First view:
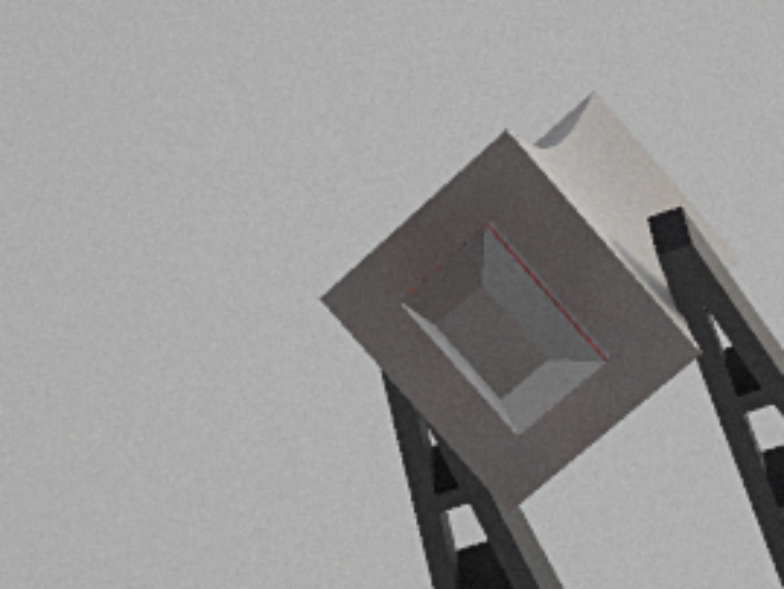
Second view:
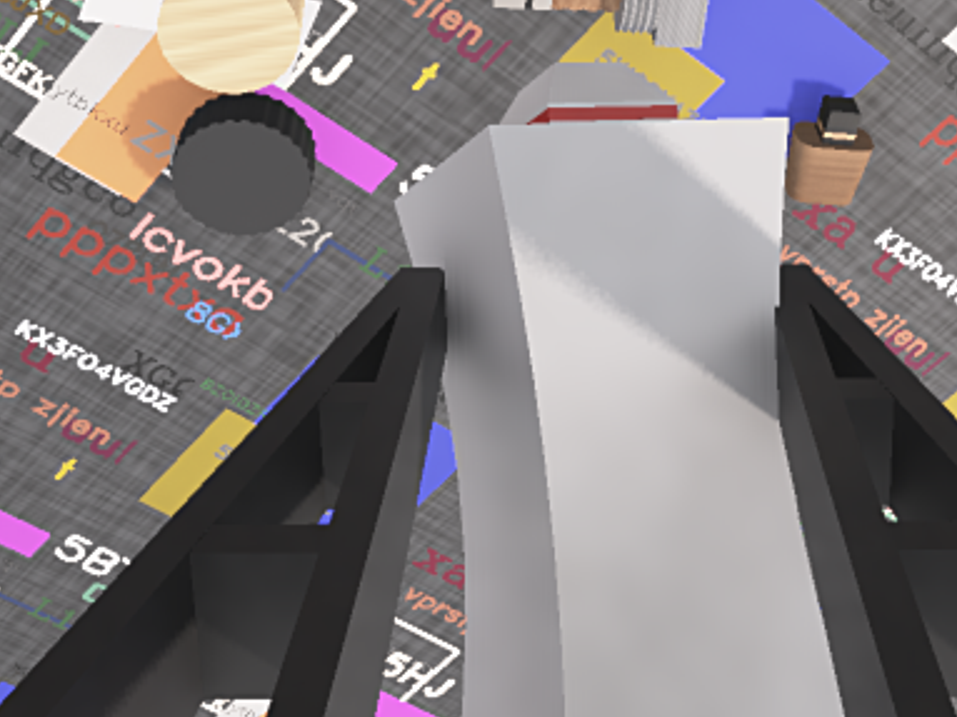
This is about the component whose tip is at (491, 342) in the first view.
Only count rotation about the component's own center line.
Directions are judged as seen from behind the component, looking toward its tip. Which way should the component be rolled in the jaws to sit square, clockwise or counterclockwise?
counterclockwise
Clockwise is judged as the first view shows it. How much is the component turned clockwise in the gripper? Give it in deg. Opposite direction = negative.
-22
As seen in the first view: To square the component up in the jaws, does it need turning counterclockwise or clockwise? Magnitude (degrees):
22° clockwise
